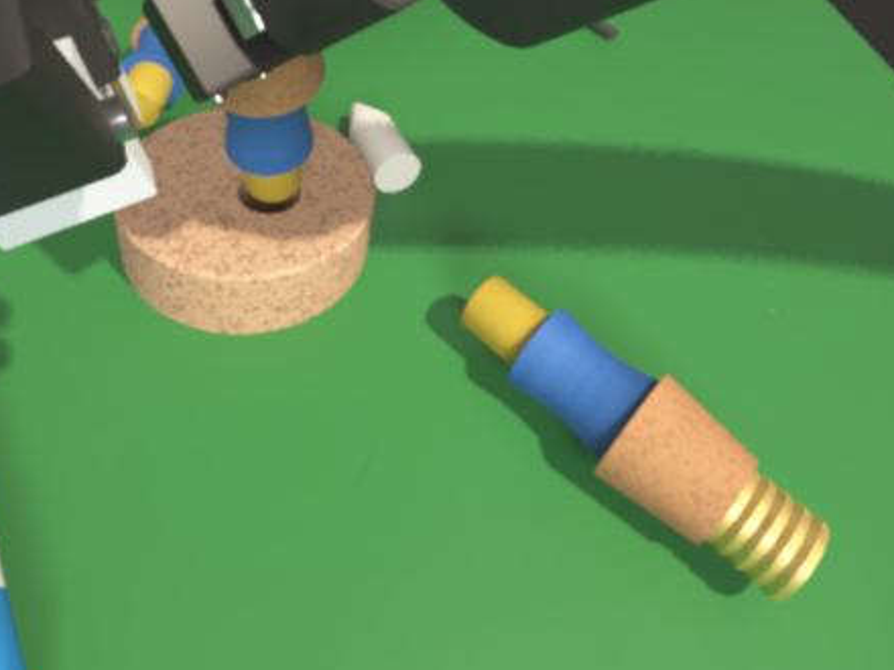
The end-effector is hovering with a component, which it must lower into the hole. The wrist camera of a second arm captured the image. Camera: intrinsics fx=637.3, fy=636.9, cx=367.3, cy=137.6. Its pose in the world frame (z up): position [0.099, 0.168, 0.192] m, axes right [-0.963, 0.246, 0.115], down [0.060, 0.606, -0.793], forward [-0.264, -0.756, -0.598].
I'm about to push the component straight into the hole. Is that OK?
Not yet. Swing the component's tail end 4 deg to the right and 15 deg further from the camera, pivoting on its tip. Move the component 1.2 mm to the left and 1.4 mm nearer to the camera. Then slide it straight in.
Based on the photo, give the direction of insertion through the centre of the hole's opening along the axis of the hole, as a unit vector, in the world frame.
[0.00, 0.00, -1.00]
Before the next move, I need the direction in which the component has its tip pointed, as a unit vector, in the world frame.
[-0.11, -0.24, -0.96]
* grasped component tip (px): [273, 179]
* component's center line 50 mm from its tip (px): [264, 88]
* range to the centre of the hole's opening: 24.1 cm
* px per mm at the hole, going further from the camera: 1.8
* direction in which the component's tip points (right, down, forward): [-0.06, 0.61, 0.79]
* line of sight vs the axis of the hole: 48 deg
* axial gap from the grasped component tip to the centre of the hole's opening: 5.0 mm
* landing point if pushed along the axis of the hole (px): [272, 189]
